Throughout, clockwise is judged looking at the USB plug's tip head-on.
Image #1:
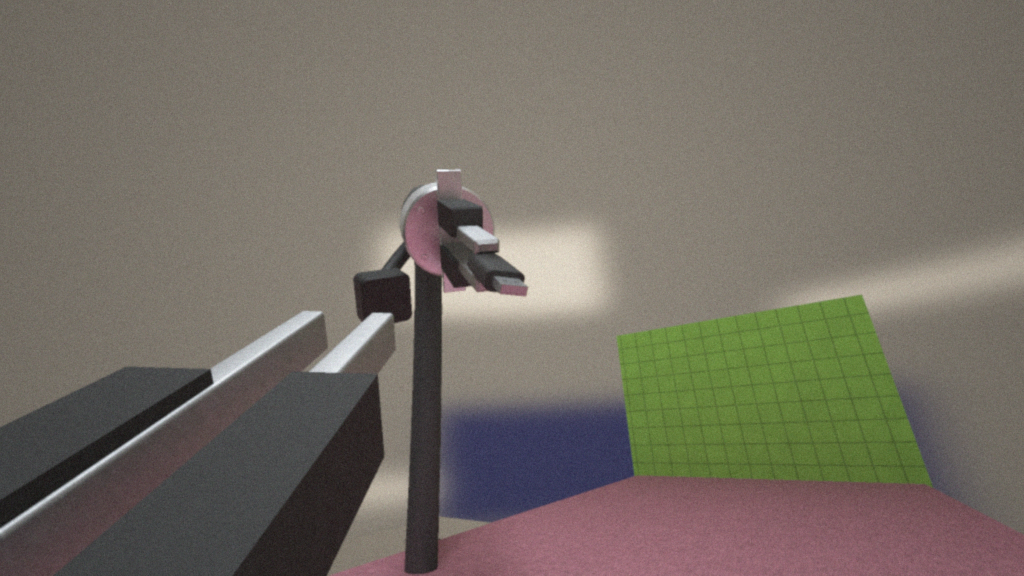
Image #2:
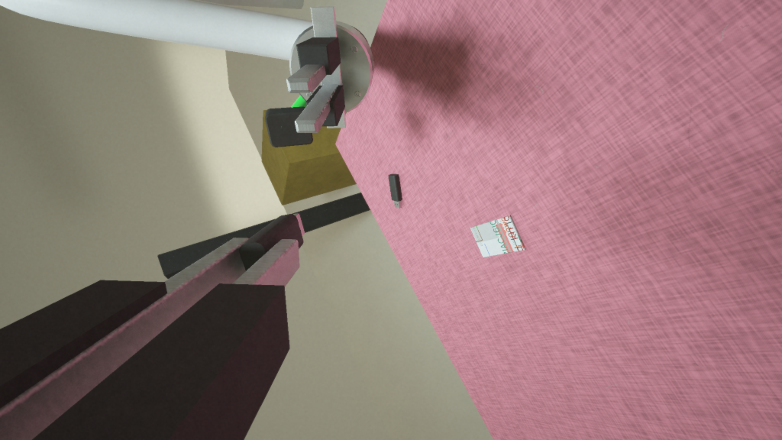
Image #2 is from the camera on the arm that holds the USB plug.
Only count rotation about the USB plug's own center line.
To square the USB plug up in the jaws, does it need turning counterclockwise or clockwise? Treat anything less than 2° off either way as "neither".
Counterclockwise

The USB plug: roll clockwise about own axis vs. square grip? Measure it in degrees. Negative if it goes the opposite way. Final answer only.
12
